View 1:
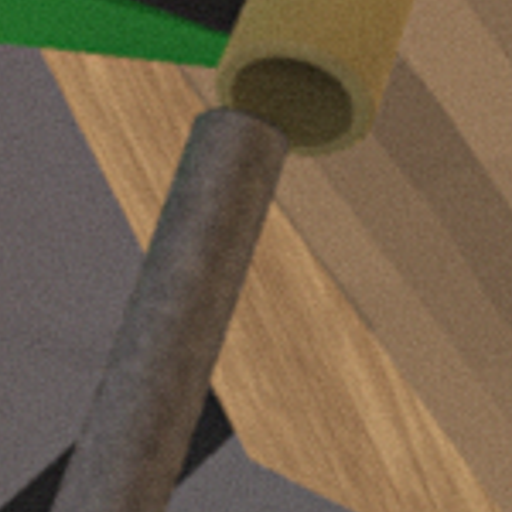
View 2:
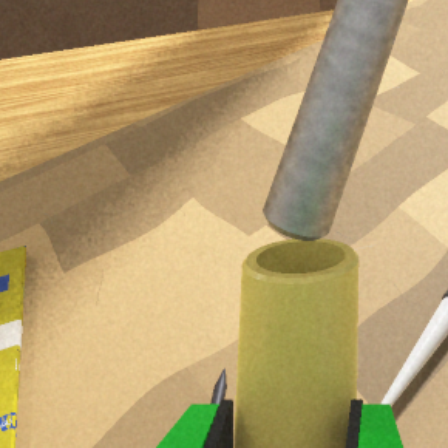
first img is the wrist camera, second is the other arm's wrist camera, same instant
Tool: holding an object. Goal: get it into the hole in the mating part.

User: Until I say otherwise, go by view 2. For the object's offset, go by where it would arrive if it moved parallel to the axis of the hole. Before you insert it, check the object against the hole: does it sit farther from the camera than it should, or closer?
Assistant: Closer
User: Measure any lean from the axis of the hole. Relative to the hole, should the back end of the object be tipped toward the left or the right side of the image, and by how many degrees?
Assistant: Toward the left side, 19 degrees
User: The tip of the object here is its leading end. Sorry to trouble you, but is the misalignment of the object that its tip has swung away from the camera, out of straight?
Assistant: Yes
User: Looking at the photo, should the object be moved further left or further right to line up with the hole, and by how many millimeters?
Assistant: Further right, 0.9 mm
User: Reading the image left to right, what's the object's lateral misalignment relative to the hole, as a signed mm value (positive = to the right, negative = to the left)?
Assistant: -0.9 mm
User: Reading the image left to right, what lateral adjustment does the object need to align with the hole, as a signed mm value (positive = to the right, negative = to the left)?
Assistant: +0.9 mm
